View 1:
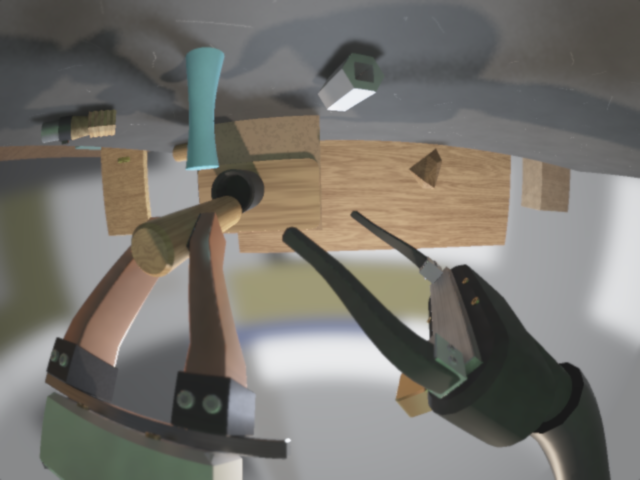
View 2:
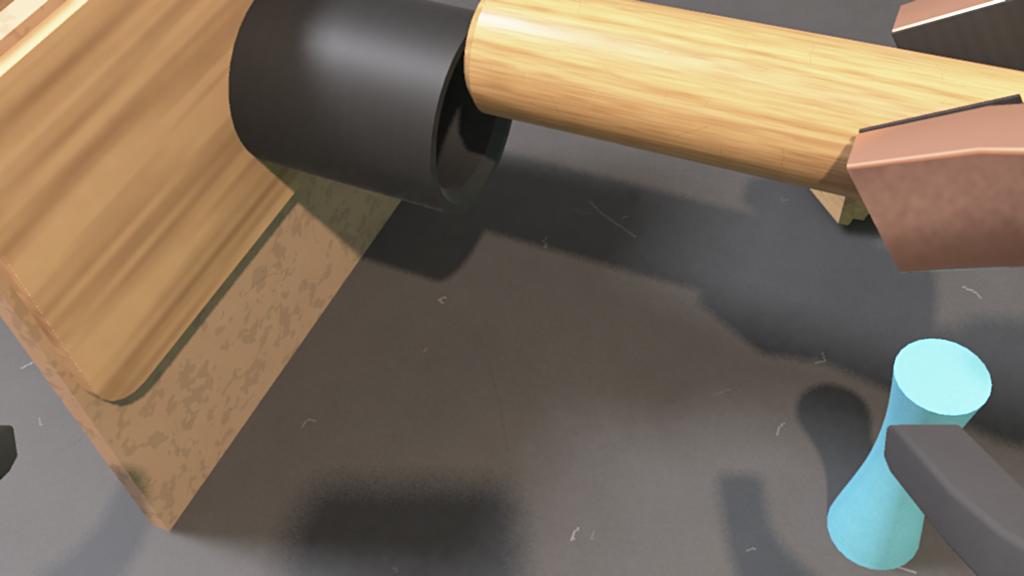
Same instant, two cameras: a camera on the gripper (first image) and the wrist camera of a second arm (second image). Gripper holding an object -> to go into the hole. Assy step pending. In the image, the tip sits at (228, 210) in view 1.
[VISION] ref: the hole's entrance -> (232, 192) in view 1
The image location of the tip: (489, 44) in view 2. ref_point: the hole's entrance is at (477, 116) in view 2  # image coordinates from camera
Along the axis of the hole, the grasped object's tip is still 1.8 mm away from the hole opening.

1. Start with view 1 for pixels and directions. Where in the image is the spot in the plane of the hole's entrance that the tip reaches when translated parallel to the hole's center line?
(228, 210)
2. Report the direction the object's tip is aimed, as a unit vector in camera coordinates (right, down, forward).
[-0.03, -0.26, 0.96]
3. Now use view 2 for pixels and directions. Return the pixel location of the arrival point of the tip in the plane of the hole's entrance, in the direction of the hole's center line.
(479, 42)
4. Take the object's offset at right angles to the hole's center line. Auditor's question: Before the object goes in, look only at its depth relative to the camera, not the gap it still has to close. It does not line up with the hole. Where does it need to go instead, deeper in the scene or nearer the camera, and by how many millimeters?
Deeper in the scene, 6.4 mm
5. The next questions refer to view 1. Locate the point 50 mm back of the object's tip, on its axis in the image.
(201, 223)
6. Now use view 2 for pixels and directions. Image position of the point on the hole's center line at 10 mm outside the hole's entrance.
(527, 129)
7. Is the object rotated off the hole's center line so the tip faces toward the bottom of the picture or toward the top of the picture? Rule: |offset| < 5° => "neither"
neither
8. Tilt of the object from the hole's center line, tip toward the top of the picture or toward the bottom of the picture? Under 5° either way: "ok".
ok
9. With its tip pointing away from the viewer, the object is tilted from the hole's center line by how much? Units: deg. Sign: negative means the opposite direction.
1
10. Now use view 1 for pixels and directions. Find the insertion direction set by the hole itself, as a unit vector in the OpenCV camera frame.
[-0.03, -0.24, 0.97]
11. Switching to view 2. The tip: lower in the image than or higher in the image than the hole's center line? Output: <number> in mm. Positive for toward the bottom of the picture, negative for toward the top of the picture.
-12.7
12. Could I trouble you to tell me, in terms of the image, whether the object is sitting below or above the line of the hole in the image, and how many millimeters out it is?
Above, 12.7 mm
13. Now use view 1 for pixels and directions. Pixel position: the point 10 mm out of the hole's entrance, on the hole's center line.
(228, 193)
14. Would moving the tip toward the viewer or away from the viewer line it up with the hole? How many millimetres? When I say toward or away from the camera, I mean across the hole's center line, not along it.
Toward, 6.7 mm
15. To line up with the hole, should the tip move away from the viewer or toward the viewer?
Toward
